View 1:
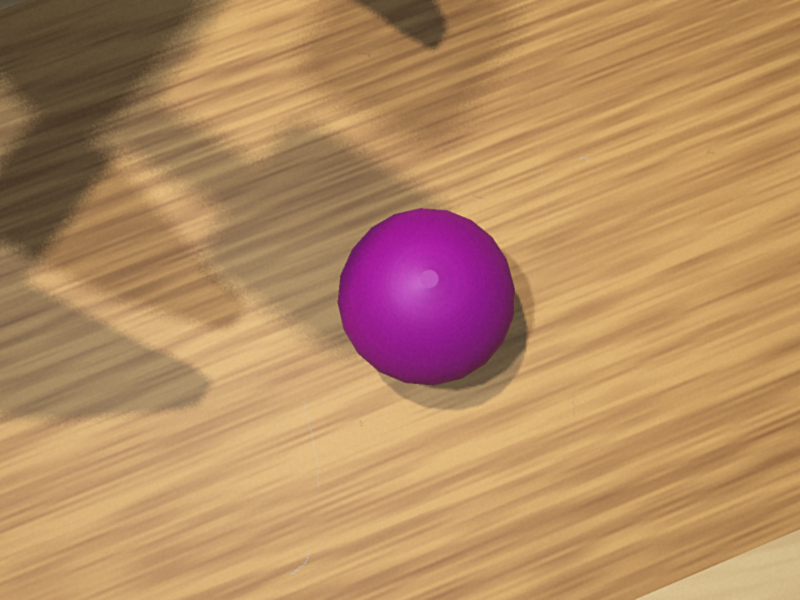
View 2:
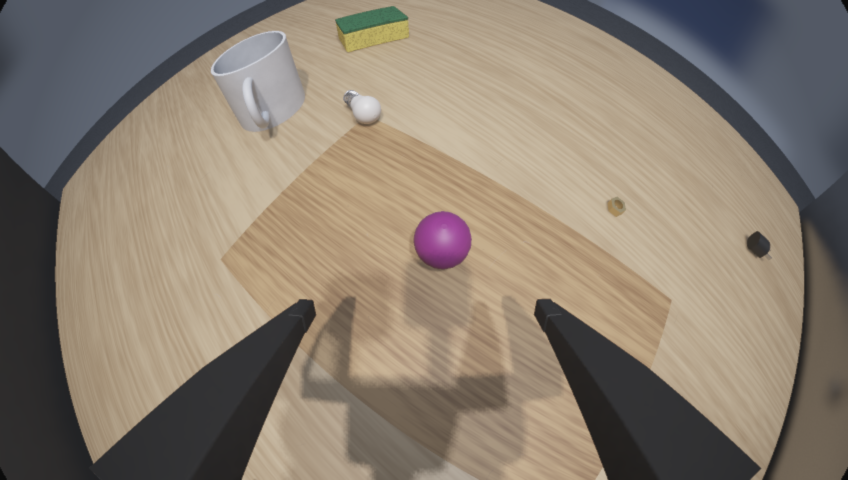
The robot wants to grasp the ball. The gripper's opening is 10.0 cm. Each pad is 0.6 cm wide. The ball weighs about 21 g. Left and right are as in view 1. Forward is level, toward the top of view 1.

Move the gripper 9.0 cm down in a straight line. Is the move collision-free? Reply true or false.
false
